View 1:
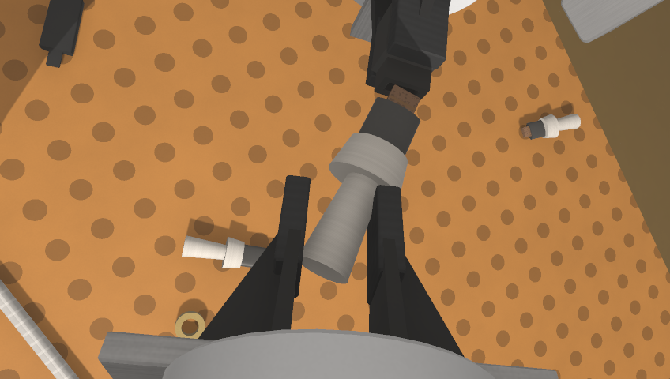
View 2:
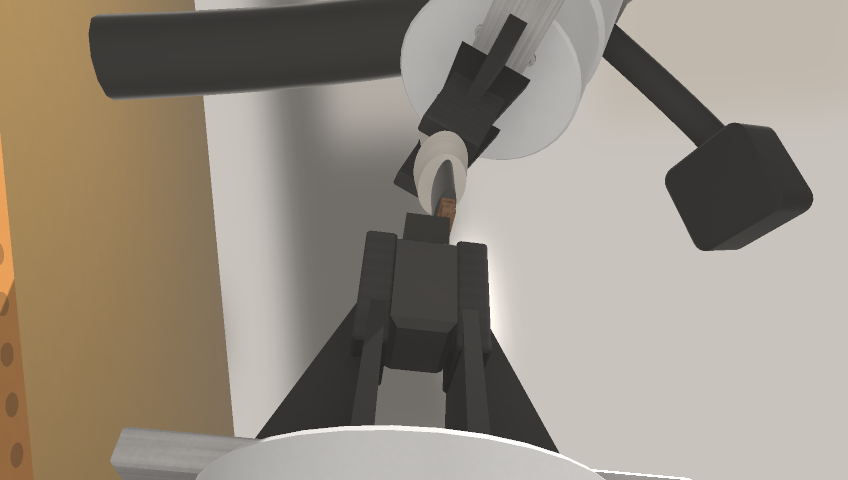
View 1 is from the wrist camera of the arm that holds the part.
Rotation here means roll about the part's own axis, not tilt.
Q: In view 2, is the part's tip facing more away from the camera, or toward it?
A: Toward
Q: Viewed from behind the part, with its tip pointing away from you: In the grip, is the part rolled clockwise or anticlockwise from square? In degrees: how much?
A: 9° clockwise
